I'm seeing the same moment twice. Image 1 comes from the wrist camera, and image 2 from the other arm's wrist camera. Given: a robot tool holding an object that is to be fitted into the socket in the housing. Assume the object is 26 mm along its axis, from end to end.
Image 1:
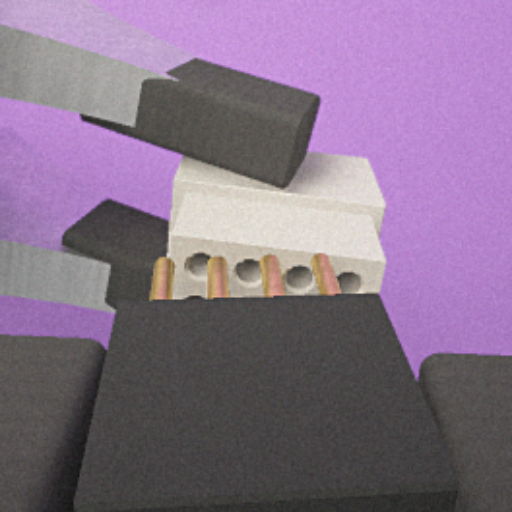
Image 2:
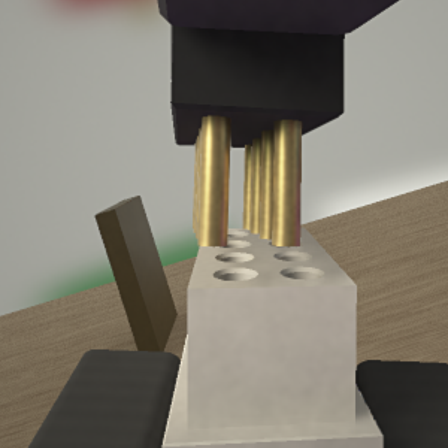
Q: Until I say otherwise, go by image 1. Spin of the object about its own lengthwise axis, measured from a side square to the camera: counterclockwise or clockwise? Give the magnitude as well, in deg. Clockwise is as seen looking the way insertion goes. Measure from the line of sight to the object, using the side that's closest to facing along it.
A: clockwise, 5°
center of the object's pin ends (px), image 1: [243, 285]
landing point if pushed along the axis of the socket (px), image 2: [236, 258]
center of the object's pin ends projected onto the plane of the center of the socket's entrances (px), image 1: [244, 273]
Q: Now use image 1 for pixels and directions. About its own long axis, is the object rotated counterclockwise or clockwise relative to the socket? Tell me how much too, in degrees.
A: counterclockwise, 6°
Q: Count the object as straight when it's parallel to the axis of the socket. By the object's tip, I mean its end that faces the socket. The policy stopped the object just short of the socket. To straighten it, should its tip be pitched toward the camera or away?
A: Its tip should be pitched away from the camera.
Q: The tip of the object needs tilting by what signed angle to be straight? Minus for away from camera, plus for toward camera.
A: -2°
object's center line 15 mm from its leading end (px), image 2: [241, 62]
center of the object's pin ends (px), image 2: [236, 235]
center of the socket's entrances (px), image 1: [271, 297]
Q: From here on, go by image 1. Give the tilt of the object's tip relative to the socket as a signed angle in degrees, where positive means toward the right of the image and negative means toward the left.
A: -6°
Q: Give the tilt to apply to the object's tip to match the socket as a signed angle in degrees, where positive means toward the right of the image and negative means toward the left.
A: +6°
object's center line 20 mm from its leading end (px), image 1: [260, 473]
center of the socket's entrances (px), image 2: [261, 249]
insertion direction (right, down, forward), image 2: [0.00, 1.00, 0.03]
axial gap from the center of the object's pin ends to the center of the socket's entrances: 2.0 mm
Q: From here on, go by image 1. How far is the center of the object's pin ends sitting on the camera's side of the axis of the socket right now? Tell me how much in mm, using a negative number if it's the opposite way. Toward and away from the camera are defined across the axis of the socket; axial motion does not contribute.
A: 2.6
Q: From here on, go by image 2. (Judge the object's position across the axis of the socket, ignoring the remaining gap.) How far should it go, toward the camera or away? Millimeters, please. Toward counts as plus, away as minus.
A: -3.2 mm
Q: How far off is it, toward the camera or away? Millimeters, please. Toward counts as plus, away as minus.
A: +3.2 mm
